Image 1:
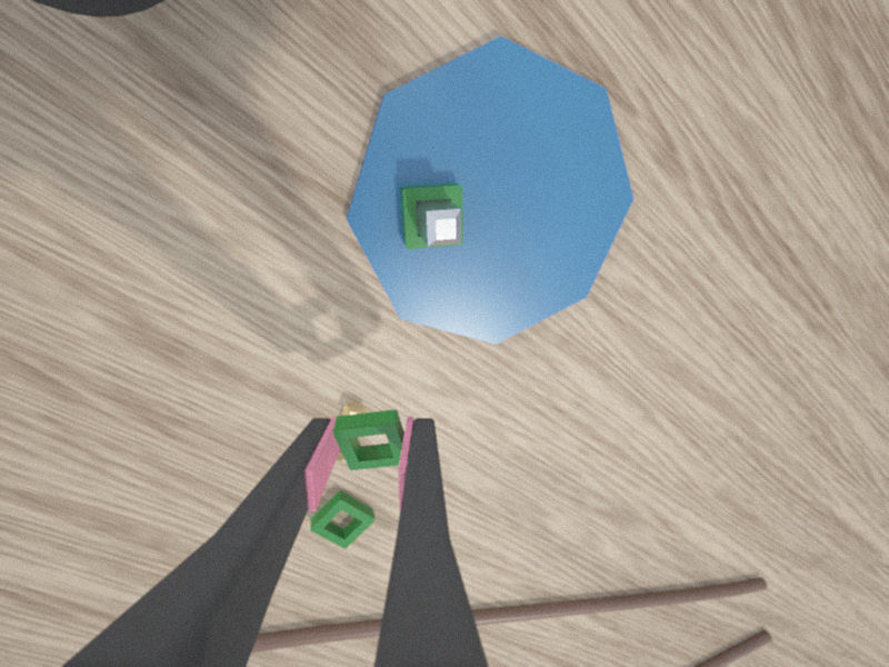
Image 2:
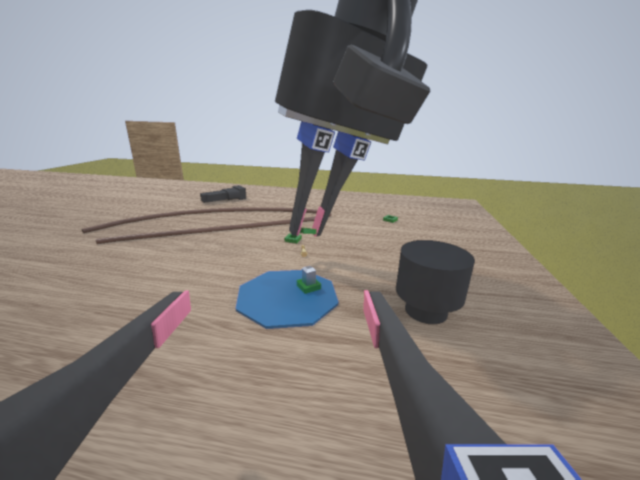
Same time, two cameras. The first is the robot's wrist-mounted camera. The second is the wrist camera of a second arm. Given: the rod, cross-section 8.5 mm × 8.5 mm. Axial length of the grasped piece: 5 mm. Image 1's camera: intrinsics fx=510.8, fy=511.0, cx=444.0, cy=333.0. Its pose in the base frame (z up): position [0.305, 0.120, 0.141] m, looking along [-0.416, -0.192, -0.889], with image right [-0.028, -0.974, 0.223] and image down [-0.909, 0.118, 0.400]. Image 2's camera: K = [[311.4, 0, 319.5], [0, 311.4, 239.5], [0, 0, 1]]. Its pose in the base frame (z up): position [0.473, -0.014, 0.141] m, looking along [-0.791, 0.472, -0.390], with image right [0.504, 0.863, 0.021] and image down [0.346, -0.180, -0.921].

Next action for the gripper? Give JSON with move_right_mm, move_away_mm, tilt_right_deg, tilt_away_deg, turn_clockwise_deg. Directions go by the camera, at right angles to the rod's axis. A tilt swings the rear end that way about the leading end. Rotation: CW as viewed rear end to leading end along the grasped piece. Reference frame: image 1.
{"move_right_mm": 35.3, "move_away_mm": -40.8, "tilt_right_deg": 16, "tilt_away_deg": -10, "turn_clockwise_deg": 9}
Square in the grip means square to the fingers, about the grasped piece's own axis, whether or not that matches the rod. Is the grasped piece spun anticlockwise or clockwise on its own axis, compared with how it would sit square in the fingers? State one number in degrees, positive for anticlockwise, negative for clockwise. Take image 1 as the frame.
9.5
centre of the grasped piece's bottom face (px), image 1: [373, 432]
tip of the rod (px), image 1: [445, 229]
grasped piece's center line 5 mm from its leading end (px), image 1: [371, 448]
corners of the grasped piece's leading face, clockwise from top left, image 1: [335, 415], [397, 408], [410, 448], [352, 454]
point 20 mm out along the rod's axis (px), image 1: [467, 250]
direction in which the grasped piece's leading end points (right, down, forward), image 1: [0.00, -0.62, 0.78]
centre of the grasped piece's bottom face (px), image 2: [305, 233]
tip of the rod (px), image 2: [308, 267]
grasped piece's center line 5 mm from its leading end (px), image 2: [305, 228]
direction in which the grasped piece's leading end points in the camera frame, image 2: [-0.09, 0.99, 0.07]
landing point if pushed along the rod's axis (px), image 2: [305, 241]
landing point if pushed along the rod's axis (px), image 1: [370, 415]
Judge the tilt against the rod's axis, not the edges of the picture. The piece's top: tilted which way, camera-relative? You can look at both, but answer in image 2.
Away from the camera.
